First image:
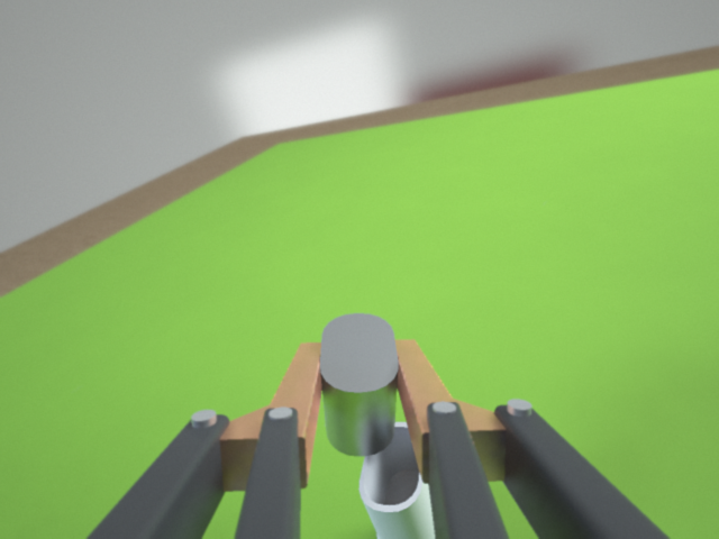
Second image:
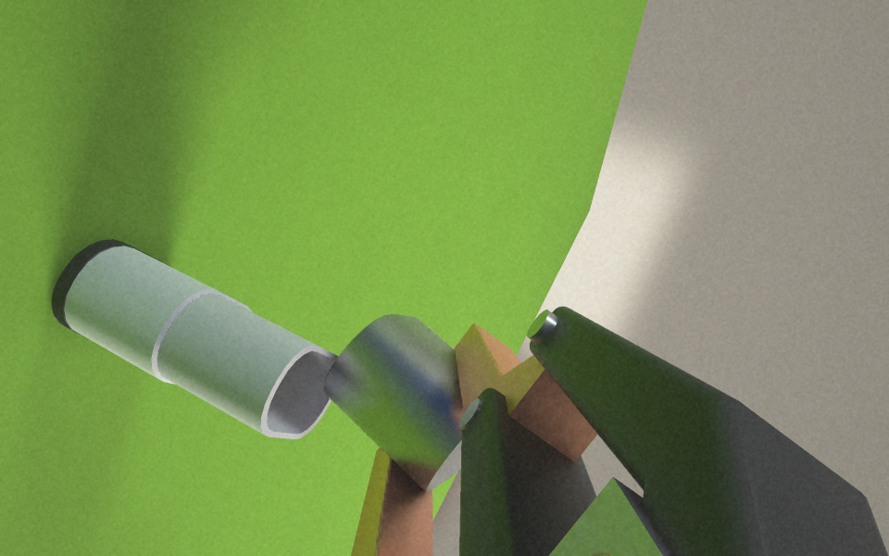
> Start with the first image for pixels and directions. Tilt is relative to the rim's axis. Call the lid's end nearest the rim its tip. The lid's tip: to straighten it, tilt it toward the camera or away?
Toward, by 7°.

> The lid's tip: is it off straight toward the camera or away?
Away, by 7°.

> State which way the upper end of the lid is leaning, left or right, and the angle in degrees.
Right, 13 degrees

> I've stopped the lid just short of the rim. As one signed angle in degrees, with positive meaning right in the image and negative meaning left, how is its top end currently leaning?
13°

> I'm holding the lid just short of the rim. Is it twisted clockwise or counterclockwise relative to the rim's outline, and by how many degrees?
Counterclockwise, 14 degrees.

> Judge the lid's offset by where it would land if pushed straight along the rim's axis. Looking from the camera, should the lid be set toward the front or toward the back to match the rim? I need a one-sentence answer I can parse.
It should be set toward the front.

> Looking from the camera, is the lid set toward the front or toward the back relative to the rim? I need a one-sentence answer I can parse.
It is set toward the back.

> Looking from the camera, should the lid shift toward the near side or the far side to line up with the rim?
Near side

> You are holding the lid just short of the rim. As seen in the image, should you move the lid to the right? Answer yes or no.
Yes

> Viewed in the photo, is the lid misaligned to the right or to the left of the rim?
Left

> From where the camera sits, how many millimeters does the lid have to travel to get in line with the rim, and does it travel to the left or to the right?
4 mm, to the right
